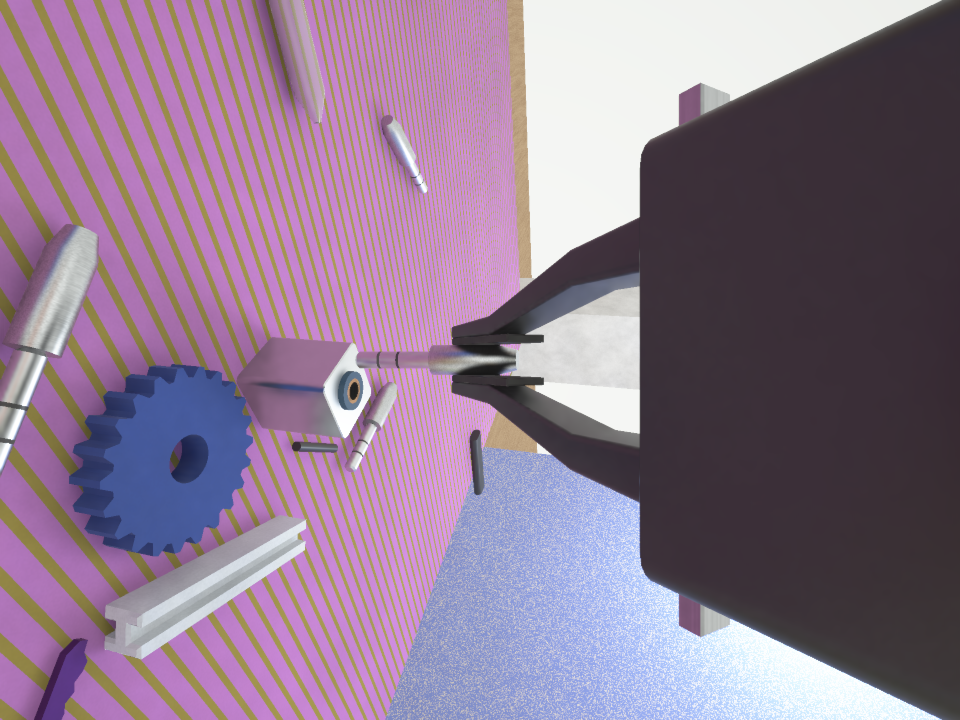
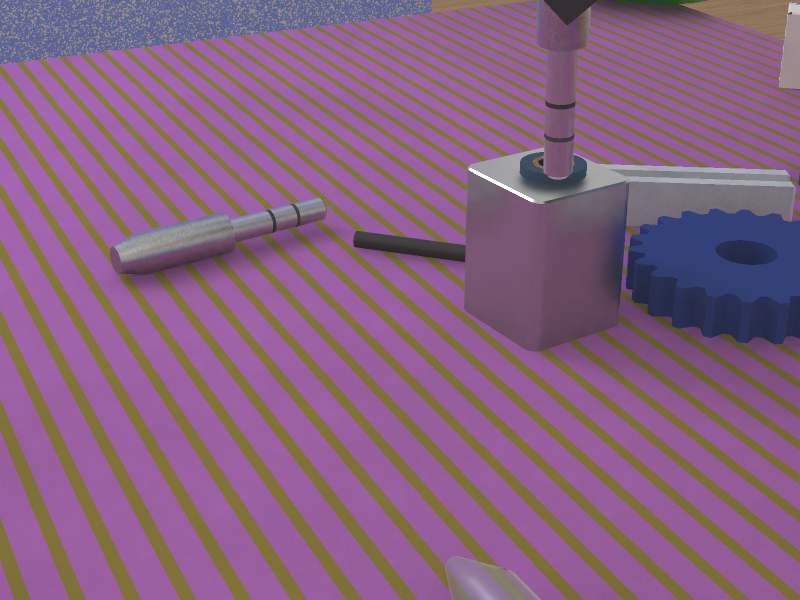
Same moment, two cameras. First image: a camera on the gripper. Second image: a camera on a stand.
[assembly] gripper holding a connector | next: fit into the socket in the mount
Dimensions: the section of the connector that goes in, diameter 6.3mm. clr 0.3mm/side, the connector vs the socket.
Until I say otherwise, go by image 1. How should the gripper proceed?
Tilt the connector's rear end 4° toward the bottom of the picture, pivoting on its leading end. Move the connector 12 mm toward the bottom of the picture and 2 mm to the far side. Then slide it straight in.
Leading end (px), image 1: (358, 360)
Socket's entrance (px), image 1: (353, 390)
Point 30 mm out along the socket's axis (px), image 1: (427, 398)
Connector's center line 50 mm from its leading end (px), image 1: (486, 360)
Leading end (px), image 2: (557, 175)
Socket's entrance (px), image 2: (553, 162)
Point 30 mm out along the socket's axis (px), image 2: (560, 31)
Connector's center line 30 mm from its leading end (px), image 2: (562, 42)
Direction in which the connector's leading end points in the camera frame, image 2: [0.03, 0.87, 0.49]
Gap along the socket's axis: 2 mm
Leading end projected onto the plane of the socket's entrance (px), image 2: (557, 181)
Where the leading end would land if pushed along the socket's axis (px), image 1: (354, 359)
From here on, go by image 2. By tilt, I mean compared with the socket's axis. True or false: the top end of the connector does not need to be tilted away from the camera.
False
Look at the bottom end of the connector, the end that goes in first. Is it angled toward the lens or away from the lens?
away
